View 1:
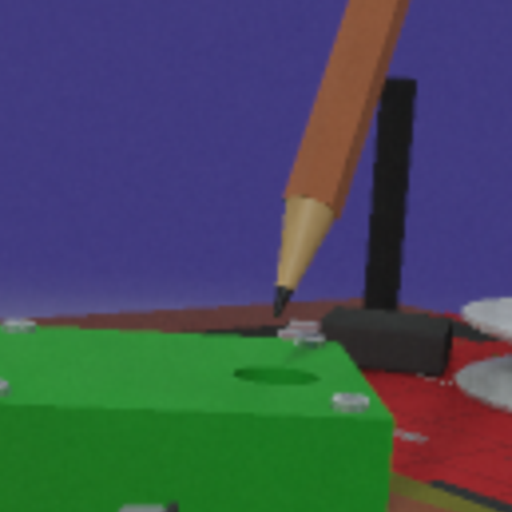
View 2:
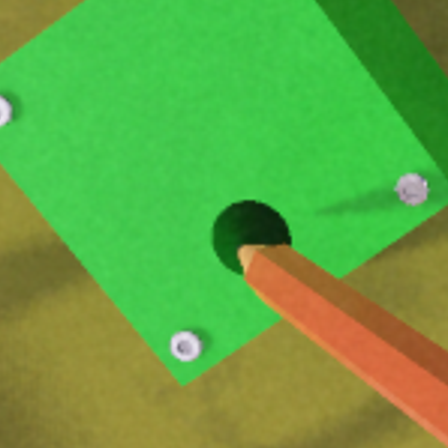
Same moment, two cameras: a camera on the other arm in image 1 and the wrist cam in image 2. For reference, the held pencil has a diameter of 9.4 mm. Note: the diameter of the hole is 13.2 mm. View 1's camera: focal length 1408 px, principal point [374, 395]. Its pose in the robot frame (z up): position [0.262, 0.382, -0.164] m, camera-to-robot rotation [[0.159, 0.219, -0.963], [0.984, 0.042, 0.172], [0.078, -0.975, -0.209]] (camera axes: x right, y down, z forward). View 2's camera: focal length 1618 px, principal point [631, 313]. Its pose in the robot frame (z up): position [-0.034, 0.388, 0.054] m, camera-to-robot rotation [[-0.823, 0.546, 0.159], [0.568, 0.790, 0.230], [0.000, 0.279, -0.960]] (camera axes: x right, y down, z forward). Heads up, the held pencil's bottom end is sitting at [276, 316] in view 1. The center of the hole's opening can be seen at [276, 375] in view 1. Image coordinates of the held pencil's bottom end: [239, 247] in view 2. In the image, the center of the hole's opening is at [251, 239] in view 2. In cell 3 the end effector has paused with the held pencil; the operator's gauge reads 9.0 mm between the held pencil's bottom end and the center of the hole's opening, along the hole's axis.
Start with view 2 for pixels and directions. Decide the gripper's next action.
Tilt the held pencil's back end 29.5° to the left, pivoting on its leading end. Then slide it straight in.
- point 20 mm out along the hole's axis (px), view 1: [285, 244]
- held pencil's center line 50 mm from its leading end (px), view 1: [369, 32]
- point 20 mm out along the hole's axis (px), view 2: [221, 269]
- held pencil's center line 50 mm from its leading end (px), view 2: [347, 325]
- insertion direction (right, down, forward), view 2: [0.00, -0.28, 0.96]
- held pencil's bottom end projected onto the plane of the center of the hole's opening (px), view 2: [251, 234]
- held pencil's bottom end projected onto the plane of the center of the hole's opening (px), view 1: [272, 374]
